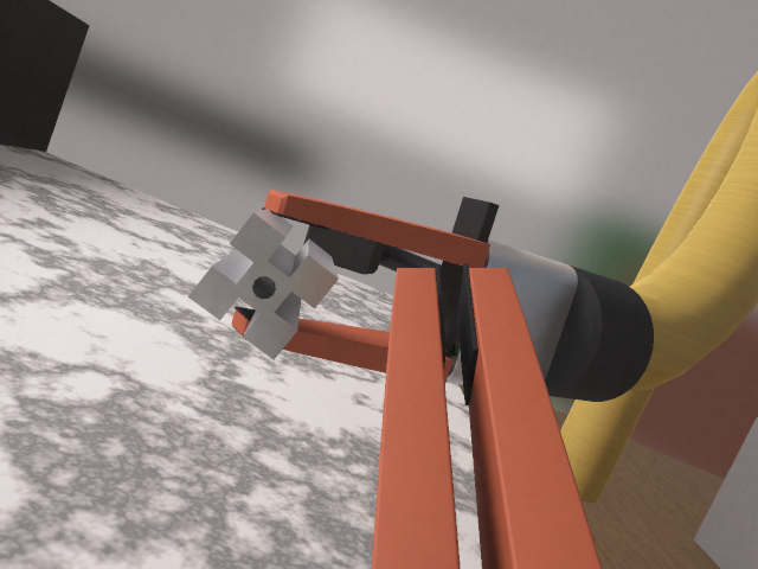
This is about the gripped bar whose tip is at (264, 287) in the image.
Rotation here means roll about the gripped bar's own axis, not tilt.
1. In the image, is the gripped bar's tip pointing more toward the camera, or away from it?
Toward
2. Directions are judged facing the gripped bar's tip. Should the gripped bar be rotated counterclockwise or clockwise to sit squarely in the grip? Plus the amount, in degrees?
22 deg counterclockwise
